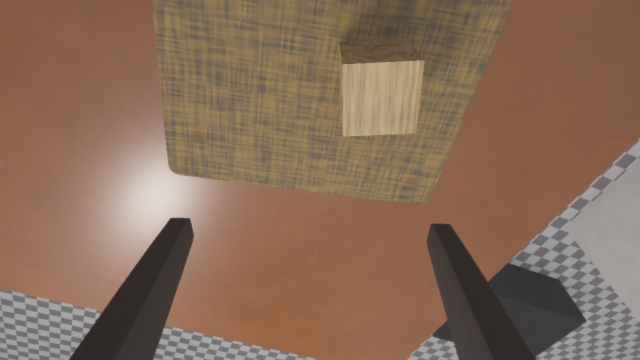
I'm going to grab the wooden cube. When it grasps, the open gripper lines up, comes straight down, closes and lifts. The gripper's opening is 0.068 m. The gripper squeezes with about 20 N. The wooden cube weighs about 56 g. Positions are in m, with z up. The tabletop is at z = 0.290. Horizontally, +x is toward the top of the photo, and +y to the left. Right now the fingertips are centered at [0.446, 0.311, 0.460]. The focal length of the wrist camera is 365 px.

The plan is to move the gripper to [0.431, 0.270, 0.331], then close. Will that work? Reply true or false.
true

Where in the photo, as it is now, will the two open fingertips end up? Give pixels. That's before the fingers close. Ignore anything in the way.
[325, 97] and [438, 100]

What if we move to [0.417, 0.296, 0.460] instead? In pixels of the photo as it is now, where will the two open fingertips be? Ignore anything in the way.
[253, 290] and [456, 294]

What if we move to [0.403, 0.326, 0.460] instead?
[172, 317] and [364, 320]

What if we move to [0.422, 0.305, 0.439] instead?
[235, 237] and [417, 241]

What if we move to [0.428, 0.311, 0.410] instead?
[233, 179] and [392, 183]
